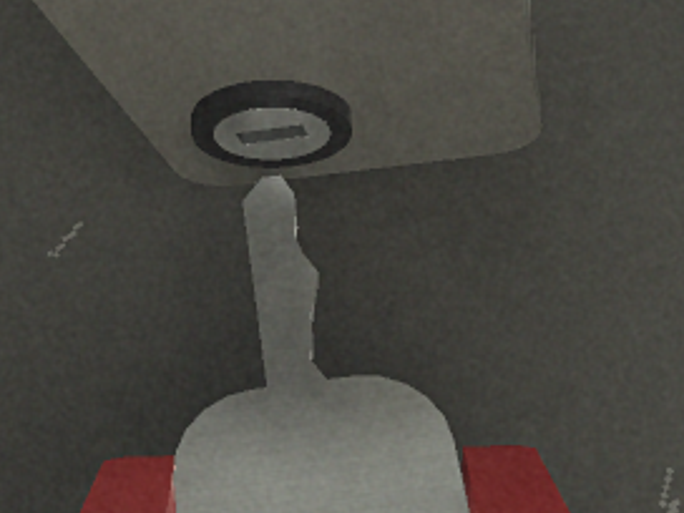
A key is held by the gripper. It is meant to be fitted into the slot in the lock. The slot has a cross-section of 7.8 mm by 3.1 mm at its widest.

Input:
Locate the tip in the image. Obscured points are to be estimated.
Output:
(272, 183)
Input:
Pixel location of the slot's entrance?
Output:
(272, 134)
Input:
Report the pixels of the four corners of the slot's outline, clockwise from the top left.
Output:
(235, 133), (302, 124), (308, 135), (242, 144)
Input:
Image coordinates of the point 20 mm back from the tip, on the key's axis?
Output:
(294, 329)
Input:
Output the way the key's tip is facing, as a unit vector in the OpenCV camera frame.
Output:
[-0.14, -0.81, 0.57]
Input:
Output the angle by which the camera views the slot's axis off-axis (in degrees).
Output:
64.0°
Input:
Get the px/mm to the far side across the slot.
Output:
3.9
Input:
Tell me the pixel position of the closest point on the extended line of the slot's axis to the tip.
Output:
(272, 177)
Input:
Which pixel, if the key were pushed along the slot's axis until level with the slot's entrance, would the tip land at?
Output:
(271, 140)
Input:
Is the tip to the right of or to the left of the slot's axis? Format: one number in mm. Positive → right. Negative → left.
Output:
-0.1
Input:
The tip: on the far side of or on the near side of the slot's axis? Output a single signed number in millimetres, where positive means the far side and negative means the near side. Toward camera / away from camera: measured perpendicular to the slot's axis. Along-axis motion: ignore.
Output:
+1.6
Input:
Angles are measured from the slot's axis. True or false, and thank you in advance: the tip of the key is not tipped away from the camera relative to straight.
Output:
False
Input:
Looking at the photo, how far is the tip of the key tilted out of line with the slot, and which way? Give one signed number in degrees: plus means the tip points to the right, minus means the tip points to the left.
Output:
-6.0°
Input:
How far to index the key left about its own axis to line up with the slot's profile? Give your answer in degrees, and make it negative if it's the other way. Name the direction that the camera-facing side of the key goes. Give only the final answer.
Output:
+13.1
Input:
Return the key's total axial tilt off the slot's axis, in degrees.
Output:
17.1°
